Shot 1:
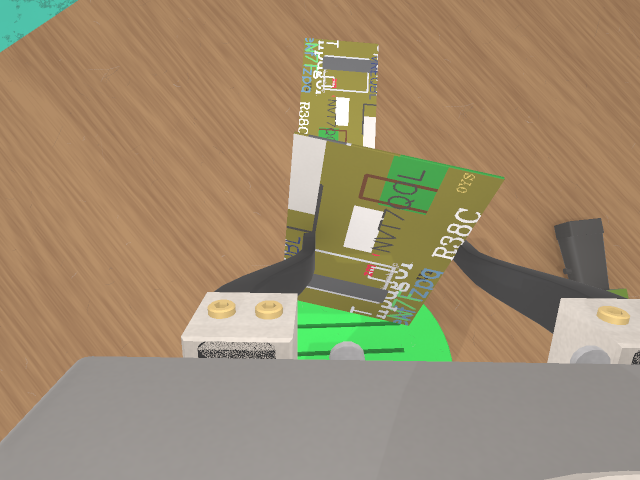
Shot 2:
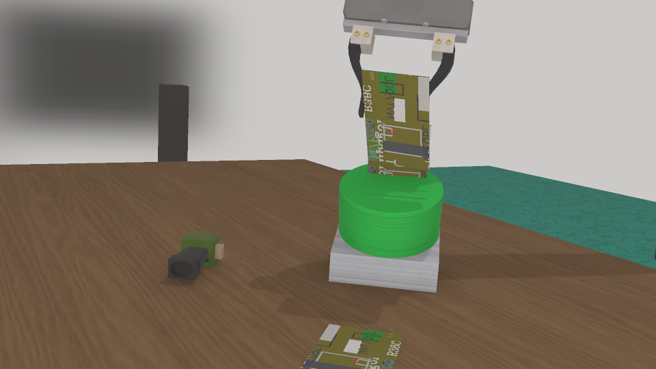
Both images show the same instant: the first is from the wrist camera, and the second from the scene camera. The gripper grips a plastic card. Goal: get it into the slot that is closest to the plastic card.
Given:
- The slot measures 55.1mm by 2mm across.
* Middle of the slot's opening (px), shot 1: (343, 325)
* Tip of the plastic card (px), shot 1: (344, 310)
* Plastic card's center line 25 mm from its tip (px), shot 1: (355, 279)
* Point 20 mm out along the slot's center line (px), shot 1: (347, 311)
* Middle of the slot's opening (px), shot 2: (393, 196)
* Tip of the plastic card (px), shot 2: (398, 165)
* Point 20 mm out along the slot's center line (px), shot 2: (394, 175)
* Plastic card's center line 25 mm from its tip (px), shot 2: (397, 140)
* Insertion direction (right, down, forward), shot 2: [0.00, 0.87, 0.49]
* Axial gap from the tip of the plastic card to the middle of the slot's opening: 29.1 mm
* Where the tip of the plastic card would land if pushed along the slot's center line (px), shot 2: (396, 195)
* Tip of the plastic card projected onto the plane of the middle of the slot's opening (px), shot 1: (339, 330)
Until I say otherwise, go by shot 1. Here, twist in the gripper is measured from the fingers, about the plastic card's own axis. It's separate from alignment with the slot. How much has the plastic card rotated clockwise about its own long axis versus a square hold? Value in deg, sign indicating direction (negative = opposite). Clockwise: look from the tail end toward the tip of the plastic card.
11
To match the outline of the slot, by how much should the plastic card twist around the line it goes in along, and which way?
Anticlockwise, 14°.
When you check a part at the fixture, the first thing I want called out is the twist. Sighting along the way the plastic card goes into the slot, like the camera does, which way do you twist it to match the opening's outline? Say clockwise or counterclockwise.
counterclockwise
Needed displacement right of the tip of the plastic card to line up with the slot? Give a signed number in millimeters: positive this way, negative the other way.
1.2
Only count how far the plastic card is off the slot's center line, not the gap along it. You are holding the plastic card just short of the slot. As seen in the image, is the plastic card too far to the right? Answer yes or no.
No
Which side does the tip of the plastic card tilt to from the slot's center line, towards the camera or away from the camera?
Towards
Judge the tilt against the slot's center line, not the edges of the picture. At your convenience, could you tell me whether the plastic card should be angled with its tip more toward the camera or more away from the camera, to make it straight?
Away
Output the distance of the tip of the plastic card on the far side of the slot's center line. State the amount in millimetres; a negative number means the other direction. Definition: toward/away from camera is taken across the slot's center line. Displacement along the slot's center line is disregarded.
-3.0
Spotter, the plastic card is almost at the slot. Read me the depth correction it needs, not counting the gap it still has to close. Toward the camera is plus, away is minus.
-3.0 mm
